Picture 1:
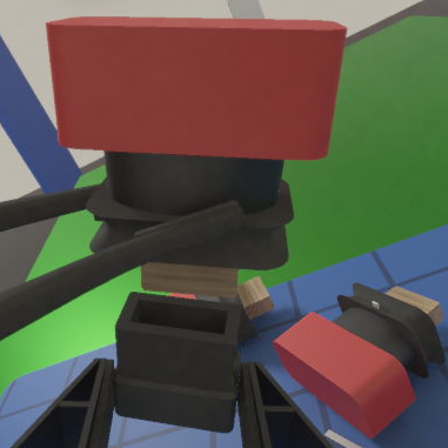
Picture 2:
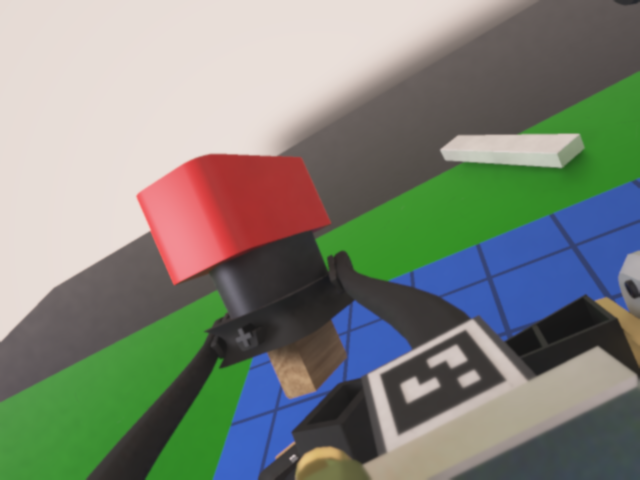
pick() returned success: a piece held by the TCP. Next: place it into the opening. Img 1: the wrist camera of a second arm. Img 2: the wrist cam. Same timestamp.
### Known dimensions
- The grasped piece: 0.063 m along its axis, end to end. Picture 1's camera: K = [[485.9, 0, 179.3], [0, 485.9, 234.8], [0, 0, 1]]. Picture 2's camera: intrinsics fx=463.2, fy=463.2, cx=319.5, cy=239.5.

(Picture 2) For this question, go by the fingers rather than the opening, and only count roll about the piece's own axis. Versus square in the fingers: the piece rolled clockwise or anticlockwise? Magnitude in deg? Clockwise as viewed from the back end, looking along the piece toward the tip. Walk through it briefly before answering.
Across its tip, its midline runs from (307,381) to (332,373)
Square in the fingers, that would run from (306,383) to (334,371)
So it's rolled about 19° clockwise
Answer: Clockwise, 19 degrees
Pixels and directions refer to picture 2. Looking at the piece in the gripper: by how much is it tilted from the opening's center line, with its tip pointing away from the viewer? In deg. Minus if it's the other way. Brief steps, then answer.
Tip at (320,377)
50 mm back along its center line: (248,216)
If it were straight, that would be at (256,212)
The difference has a component of 0.2 px away from the viewer
At about 0.47 px/mm, that's 0.2 / 0.47 = 0.4 mm
Its back end leans asin(0.4 / 50) = 0° that way
Answer: 0
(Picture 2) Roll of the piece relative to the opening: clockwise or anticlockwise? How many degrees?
Anticlockwise, 3 degrees
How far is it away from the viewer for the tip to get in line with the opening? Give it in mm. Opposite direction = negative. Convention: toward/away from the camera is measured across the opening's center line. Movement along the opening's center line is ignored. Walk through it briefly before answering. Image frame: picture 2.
Picture 2: tip at (320,377), opening at (340,400)
Picture 1: tip at (190,285), opening at (179,316)
Let g be the gap along the axis, d the offset away from picture 2's camera, and s the offset to the right in picture 2
s ≈ -2.9 mm
In picture 2 it looks 7.9 mm out along the axis: 0.96 g + 0.29 d = 7.9
In picture 1 it looks 2.7 mm across the axis (right is positive): 0.92 d + 0.39 s = 2.7
Solving: g = 7.0 mm, d = 4.2 mm
Answer: -4.2
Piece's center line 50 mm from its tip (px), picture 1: (194,87)
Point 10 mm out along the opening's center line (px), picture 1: (180,285)
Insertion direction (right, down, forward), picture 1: [-0.02, 0.86, 0.51]
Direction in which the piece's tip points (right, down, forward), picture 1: [-0.01, 0.89, 0.46]
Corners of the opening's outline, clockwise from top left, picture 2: (343,385), (370,378), (336,419), (305,425)
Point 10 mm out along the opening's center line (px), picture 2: (326,366)
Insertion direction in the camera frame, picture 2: [0.36, 0.93, -0.03]
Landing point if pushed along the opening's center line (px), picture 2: (329,400)
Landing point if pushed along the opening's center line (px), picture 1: (189,306)
